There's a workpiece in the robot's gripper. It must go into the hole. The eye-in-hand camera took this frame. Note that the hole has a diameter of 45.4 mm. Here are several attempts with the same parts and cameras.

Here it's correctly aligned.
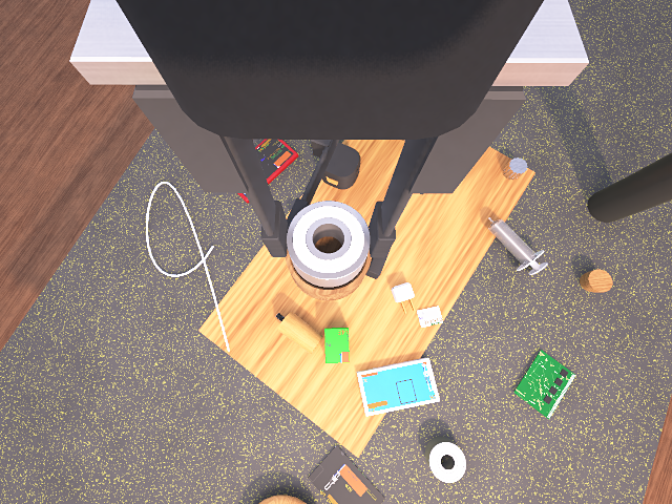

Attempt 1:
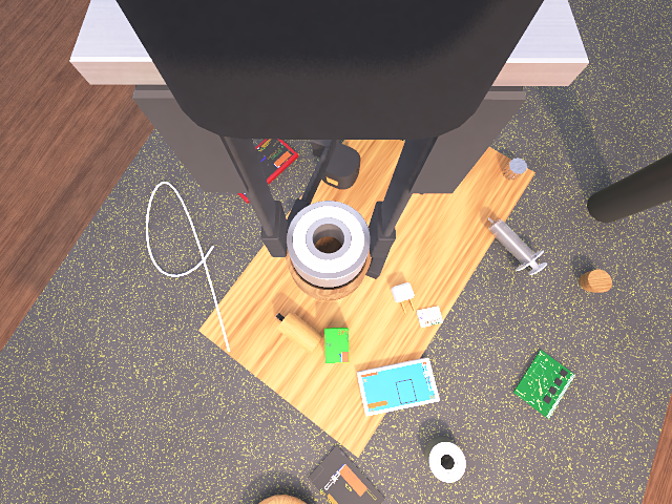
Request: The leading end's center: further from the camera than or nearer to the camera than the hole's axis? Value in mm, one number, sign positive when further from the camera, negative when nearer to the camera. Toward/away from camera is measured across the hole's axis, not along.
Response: 0

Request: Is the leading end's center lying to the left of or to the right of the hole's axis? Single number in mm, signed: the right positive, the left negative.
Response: 0

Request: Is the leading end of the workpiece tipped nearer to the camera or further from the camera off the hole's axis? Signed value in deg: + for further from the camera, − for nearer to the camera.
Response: 0
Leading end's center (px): (328, 249)
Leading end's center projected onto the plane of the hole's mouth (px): (328, 251)

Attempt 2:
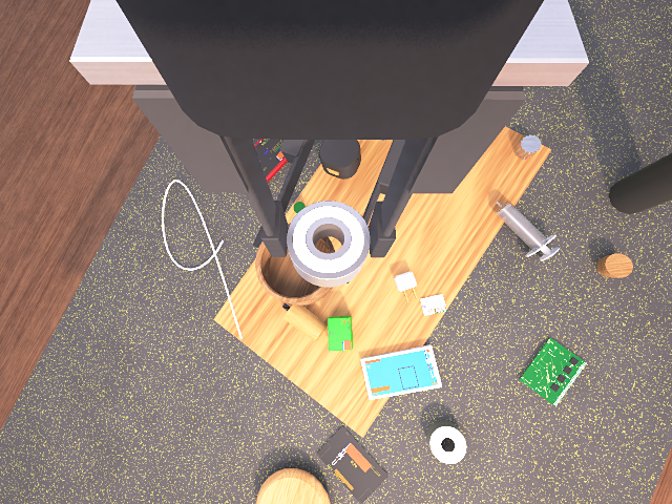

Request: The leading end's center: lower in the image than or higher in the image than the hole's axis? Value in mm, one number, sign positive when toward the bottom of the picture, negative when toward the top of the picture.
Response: -4

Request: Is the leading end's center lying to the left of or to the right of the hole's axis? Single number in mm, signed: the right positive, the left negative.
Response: 22

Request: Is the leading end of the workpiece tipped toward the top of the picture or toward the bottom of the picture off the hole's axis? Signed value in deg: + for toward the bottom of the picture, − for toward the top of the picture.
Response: 4
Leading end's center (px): (328, 249)
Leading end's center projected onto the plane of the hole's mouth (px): (330, 254)

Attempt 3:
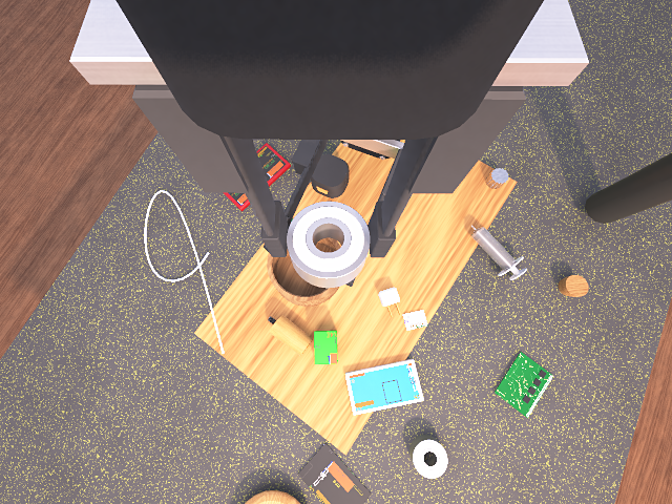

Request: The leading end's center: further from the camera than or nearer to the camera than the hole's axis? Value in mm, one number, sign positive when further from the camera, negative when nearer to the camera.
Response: -2

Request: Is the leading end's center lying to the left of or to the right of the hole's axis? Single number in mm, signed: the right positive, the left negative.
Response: 15

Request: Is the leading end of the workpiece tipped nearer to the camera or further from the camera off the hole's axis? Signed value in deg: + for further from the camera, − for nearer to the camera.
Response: -2
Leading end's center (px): (328, 251)
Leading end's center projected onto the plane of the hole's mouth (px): (328, 262)

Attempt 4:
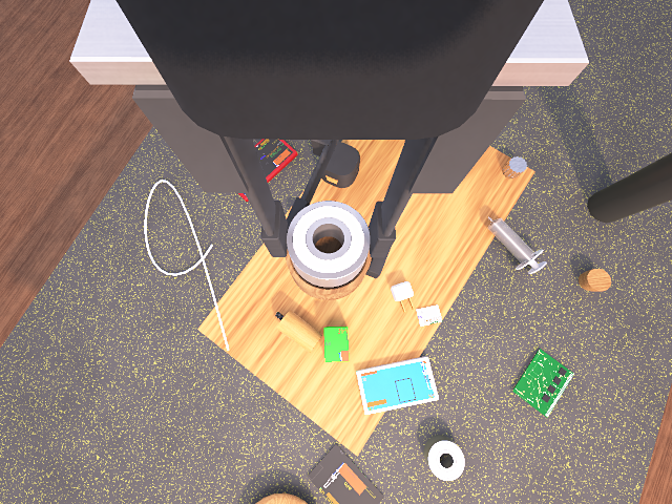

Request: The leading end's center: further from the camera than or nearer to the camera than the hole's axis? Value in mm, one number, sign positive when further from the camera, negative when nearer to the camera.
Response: 0

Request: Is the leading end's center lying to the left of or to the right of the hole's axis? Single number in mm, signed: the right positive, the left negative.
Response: 0

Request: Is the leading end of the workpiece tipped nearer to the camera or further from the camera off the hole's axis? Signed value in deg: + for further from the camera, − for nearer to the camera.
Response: 0
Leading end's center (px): (328, 249)
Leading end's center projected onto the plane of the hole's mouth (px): (328, 250)
